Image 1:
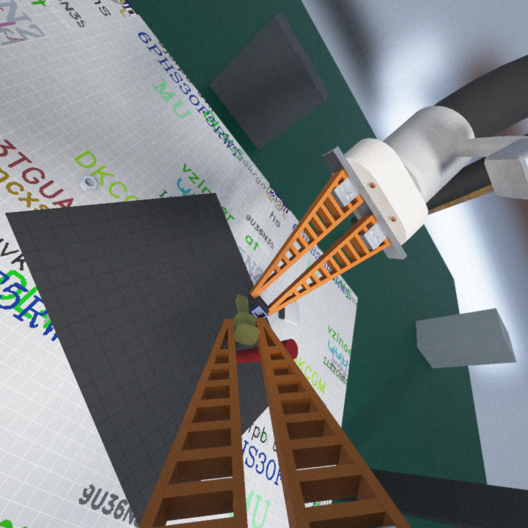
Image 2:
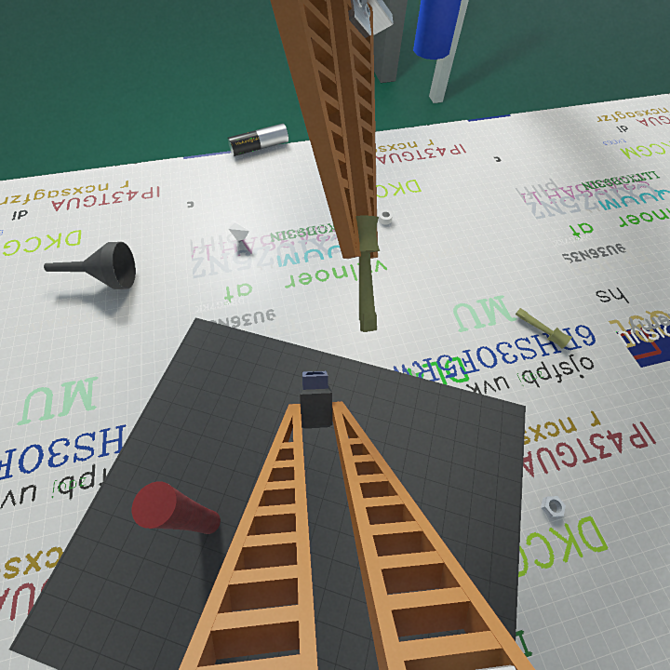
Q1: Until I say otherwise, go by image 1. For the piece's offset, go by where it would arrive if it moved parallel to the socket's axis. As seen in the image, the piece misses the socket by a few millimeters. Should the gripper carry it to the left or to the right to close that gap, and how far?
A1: To the right, 10.8 mm
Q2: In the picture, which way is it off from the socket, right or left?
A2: left
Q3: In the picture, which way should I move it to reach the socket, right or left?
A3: right
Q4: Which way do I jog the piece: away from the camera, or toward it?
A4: away
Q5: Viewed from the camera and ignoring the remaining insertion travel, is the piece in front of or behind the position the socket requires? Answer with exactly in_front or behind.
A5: in_front
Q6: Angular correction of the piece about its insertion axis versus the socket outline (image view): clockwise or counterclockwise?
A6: clockwise
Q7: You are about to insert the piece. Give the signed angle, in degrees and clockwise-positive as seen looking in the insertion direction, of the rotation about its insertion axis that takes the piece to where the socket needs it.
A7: +30°
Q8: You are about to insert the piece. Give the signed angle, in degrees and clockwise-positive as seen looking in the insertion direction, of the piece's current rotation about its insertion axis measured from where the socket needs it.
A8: -30°
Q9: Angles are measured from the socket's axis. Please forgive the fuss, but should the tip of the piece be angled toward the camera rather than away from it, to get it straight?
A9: No
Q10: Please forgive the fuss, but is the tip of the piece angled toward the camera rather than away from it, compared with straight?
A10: Yes
